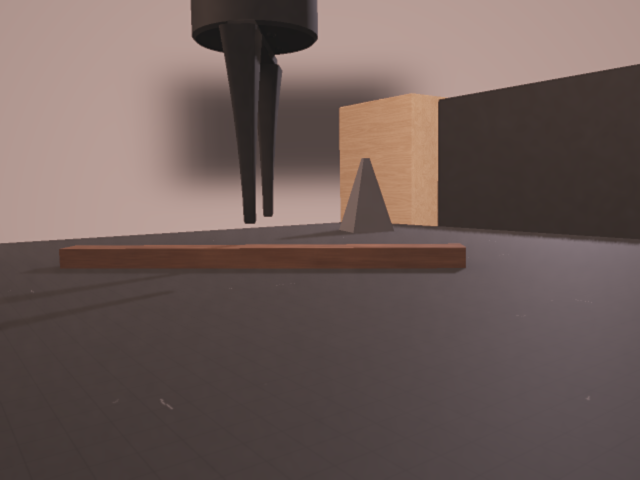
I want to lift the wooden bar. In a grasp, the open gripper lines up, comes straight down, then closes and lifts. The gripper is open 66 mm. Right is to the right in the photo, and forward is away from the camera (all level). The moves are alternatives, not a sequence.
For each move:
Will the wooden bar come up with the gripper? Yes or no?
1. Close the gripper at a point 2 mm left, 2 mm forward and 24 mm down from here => Yes
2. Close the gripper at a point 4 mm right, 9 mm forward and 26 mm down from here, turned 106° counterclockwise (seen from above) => No
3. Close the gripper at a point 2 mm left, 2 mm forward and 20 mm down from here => Yes
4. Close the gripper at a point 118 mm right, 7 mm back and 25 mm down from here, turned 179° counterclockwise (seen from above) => Yes
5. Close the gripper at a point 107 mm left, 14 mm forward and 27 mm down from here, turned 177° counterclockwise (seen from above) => Yes
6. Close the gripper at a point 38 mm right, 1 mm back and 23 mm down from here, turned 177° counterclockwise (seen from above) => Yes
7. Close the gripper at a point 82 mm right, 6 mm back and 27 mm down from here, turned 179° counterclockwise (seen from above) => Yes
